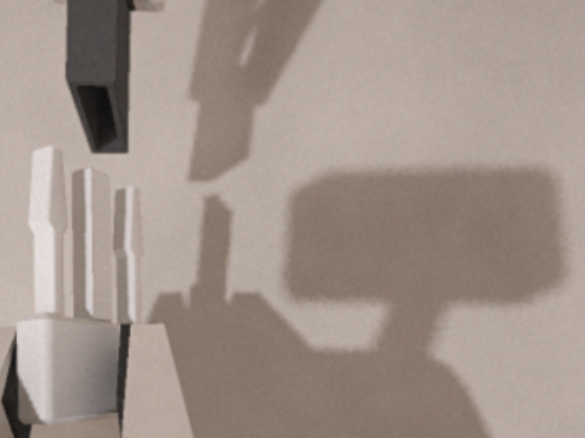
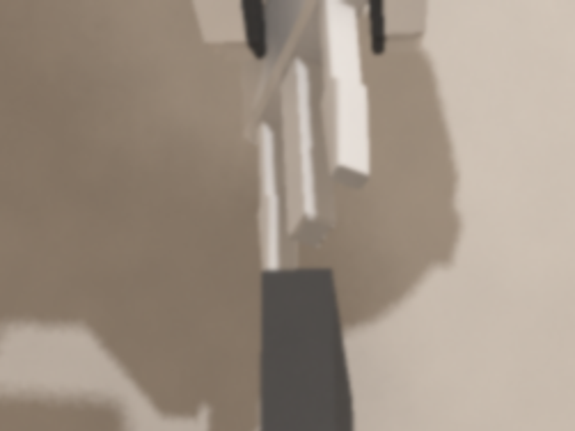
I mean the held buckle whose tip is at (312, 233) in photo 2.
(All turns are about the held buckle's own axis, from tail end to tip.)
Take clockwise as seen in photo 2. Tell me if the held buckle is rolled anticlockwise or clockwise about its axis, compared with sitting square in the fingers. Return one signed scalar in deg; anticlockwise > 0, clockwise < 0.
-31.2

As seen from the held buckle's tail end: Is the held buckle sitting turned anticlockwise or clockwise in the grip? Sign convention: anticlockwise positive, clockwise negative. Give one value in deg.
31.2

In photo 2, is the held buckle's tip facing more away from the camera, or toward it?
Toward

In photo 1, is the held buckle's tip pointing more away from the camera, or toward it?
Away
